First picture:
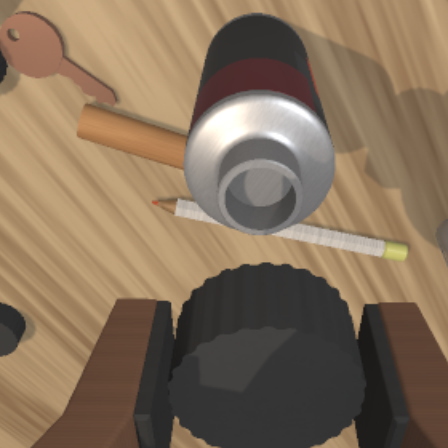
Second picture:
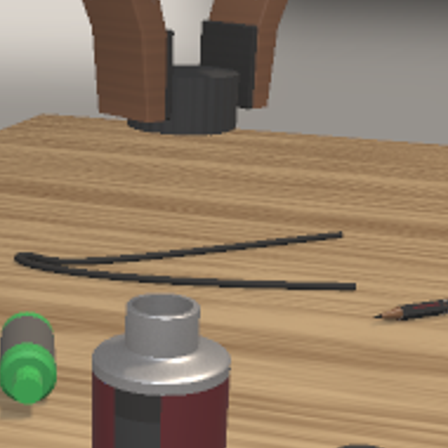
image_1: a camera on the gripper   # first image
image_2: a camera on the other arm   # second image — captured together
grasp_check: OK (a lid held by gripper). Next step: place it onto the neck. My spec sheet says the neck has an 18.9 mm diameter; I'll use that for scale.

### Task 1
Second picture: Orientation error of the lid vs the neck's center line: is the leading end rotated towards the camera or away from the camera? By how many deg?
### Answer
0 degrees

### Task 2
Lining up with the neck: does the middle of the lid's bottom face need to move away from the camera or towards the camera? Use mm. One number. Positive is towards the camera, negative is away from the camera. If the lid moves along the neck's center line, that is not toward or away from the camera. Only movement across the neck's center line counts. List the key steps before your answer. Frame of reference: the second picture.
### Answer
The second picture: leading end at (181, 125), neck at (163, 304)
The first picture: leading end at (264, 331), neck at (260, 200)
Let g be the gap along the axis, d the offset away from the second picture's camera, and s the offset to the right in the second picture
s ≈ 3.1 mm
In the second picture it looks 41.3 mm out along the axis: 0.94 g + 0.33 d = 41.3
In the first picture it looks 0.1 mm across the axis (right is positive): -0.74 d - 0.67 s = 0.1
Solving: g = 45.0 mm, d = -2.9 mm
Final answer: -2.9

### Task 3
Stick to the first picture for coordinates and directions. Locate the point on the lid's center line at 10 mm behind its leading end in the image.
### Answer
(266, 385)

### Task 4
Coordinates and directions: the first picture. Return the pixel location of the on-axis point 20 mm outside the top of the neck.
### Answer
(261, 254)

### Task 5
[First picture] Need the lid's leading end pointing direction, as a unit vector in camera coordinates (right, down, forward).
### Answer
[-0.01, -0.61, 0.79]

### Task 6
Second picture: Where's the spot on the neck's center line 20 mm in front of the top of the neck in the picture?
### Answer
(165, 227)

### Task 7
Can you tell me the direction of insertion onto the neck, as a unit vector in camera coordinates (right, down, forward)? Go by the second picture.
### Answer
[-0.03, 0.91, 0.42]

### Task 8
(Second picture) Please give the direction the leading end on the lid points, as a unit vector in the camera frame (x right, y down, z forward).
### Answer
[-0.03, 0.91, 0.42]

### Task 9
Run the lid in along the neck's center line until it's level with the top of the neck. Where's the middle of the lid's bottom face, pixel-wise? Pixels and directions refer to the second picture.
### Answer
(175, 308)

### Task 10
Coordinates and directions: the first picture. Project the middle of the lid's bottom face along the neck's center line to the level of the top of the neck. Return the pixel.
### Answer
(260, 182)
